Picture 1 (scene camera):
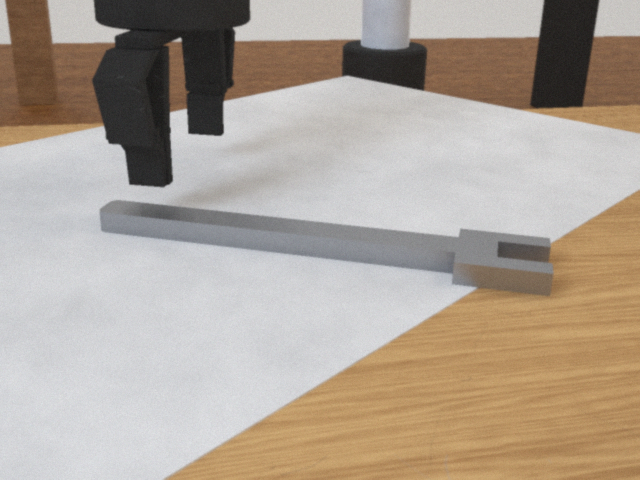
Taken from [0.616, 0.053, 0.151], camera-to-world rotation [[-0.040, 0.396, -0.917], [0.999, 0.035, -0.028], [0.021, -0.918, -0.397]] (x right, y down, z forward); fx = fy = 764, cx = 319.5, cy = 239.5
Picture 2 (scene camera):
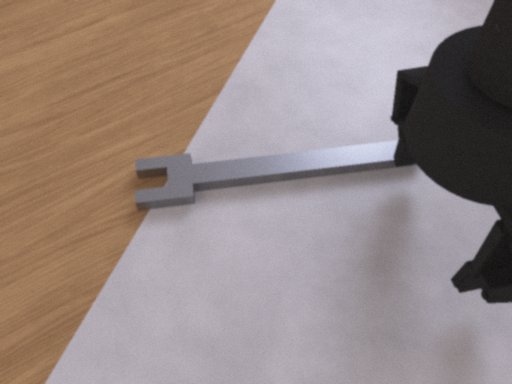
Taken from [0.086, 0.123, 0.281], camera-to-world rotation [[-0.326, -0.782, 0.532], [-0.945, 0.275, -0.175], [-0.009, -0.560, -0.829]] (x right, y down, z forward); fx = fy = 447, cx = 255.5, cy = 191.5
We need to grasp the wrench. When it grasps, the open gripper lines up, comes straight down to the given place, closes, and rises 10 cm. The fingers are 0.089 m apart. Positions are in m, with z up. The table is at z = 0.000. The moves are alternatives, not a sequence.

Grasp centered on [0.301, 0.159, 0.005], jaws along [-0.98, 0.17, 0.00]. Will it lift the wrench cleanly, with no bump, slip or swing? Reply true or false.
false

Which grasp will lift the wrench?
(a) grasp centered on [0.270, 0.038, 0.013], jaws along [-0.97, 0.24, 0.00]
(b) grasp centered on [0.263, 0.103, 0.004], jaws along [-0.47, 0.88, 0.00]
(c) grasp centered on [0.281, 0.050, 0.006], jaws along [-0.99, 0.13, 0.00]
(c)

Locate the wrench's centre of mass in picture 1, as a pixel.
[334, 241]

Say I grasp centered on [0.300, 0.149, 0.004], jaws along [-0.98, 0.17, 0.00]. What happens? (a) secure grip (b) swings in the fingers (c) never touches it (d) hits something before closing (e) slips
b

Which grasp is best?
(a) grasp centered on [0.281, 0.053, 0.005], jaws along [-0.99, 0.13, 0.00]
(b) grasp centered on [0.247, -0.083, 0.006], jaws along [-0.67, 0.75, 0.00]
(a)

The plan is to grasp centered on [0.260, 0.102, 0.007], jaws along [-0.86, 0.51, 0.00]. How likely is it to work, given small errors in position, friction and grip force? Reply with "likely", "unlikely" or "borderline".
borderline

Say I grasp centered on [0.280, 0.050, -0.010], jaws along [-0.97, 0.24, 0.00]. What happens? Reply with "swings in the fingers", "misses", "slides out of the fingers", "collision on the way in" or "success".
collision on the way in
